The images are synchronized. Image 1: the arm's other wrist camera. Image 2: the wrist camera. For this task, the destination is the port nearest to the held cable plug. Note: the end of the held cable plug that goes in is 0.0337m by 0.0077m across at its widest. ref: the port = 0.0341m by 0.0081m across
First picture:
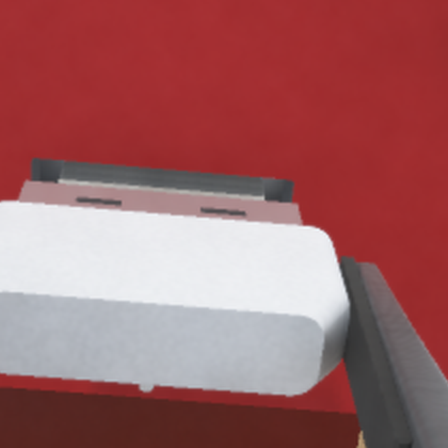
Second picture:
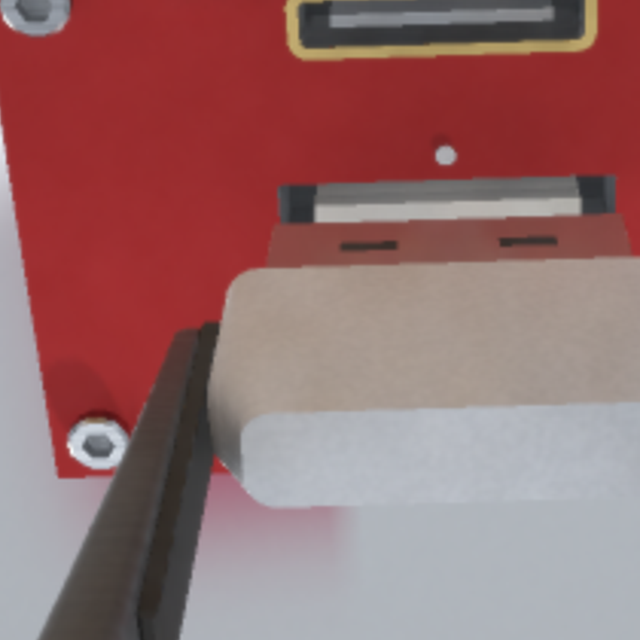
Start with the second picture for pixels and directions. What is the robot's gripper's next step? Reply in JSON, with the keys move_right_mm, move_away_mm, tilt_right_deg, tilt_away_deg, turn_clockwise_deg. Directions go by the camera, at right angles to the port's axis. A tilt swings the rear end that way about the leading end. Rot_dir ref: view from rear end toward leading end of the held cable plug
{"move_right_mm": 0.0, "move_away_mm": 0.0, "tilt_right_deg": 0, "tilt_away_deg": 0, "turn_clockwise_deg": 0}
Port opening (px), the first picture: [161, 198]
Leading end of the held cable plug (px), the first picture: [160, 220]
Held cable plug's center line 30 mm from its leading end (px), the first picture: [152, 326]
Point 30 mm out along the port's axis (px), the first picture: [155, 293]
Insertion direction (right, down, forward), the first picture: [-0.02, -0.43, 0.90]
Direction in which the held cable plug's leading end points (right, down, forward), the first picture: [-0.02, -0.43, 0.90]
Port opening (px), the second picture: [447, 215]
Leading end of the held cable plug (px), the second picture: [448, 253]
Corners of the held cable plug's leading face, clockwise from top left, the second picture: [272, 223], [623, 212], [621, 282], [278, 293]
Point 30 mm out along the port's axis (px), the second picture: [452, 374]
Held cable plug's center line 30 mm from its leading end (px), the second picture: [454, 427]
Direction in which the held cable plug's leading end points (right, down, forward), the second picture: [0.00, -0.45, 0.89]
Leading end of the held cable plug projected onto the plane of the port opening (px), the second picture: [447, 215]
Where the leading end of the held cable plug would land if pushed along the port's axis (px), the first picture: [161, 198]
